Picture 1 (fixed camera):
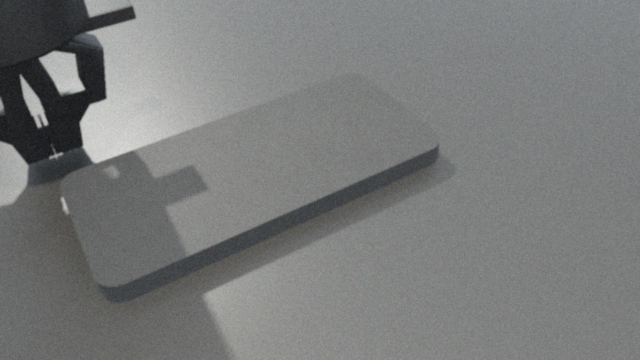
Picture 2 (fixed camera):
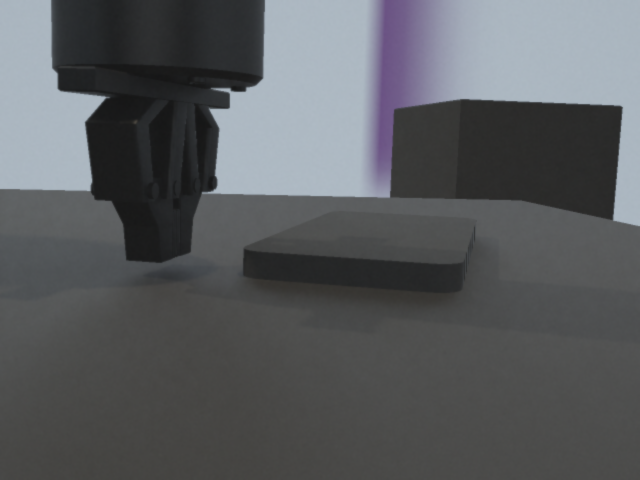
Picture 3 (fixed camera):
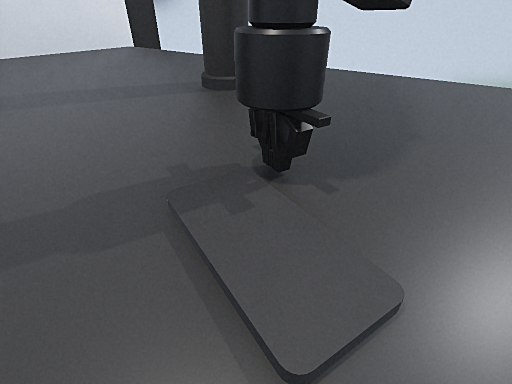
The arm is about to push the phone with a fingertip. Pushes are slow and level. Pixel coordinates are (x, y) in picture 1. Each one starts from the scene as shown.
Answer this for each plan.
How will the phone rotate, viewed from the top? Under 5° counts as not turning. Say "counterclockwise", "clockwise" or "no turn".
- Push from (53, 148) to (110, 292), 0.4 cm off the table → counterclockwise
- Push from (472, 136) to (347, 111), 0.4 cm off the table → counterclockwise
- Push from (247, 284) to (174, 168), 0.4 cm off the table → clockwise
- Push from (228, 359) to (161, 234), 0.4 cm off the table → clockwise
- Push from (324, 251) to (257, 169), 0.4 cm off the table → no turn
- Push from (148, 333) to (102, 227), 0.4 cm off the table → clockwise
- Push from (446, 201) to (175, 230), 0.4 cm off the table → clockwise
